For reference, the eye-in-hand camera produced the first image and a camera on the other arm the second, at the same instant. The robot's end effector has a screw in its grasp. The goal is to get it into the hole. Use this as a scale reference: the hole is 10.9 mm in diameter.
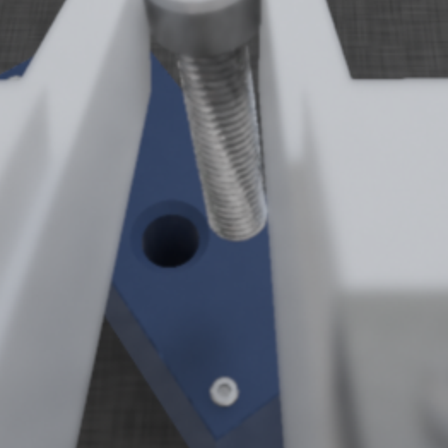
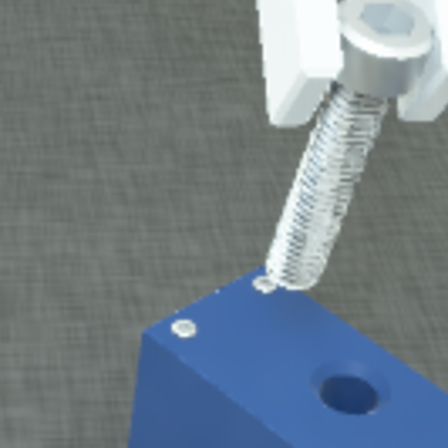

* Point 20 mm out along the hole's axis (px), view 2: (372, 303)
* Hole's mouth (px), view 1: (169, 236)
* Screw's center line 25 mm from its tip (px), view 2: (331, 167)
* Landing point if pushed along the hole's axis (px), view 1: (240, 272)
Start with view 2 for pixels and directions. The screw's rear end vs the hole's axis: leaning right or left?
Right
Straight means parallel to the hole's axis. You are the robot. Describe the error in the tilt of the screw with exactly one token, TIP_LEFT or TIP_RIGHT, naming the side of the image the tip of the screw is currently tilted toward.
TIP_LEFT
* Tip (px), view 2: (291, 271)
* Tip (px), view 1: (238, 216)
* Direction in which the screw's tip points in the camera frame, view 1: [0.07, 0.72, 0.69]
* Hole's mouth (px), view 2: (350, 387)
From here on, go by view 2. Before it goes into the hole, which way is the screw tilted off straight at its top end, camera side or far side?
Camera side
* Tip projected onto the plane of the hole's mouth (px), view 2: (273, 361)
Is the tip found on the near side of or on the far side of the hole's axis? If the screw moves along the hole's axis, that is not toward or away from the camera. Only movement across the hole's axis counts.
Far side
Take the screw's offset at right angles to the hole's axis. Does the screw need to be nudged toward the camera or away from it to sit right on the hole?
Toward it
